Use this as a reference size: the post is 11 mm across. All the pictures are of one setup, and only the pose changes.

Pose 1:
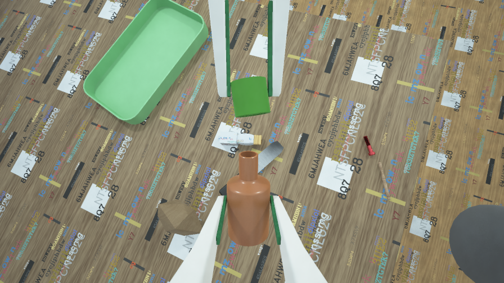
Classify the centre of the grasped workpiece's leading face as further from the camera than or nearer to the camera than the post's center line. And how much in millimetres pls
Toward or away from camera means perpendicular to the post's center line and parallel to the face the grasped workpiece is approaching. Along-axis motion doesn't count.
Nearer, 23.5 mm

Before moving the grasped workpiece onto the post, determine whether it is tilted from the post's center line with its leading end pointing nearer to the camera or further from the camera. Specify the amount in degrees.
Nearer, 14 degrees
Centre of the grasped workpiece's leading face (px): (252, 115)
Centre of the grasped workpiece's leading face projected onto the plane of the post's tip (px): (252, 172)

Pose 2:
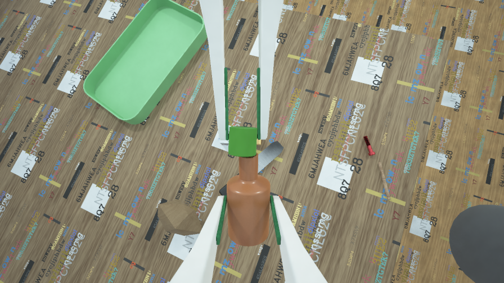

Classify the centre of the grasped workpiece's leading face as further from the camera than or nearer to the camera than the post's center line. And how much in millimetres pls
Nearer, 3.6 mm

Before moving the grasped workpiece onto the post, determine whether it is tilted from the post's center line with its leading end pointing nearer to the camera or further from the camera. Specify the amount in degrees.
Nearer, 10 degrees
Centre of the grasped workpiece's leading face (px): (242, 154)
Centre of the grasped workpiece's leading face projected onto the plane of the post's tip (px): (242, 156)

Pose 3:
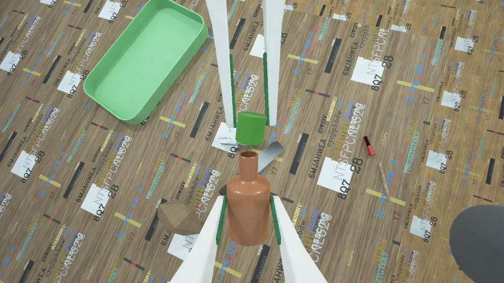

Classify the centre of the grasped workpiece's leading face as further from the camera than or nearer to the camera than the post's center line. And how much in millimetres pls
Nearer, 1.7 mm

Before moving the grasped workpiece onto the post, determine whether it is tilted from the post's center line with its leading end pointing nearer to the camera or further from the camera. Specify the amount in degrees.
Nearer, 1 degree
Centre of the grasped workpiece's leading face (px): (248, 140)
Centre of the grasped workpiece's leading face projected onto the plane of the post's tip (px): (248, 155)

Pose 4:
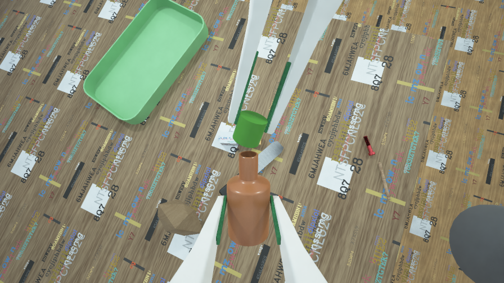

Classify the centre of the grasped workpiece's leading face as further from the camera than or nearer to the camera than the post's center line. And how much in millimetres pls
Nearer, 0.4 mm

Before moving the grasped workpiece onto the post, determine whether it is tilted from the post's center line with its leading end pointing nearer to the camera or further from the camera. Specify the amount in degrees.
Further, 11 degrees
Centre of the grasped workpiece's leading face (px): (245, 140)
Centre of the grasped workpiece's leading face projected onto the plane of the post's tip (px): (245, 154)

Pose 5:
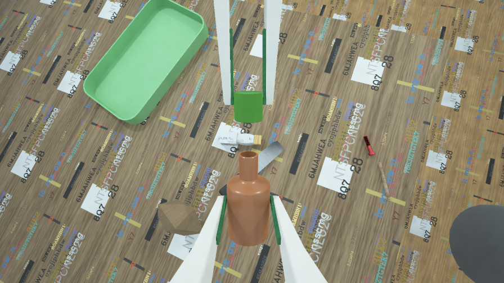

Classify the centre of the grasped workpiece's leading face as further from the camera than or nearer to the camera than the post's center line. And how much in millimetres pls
0.0 mm

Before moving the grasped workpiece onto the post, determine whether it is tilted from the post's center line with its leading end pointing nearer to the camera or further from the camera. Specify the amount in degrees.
0 degrees
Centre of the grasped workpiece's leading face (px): (248, 119)
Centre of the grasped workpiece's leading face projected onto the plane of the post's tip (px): (248, 154)
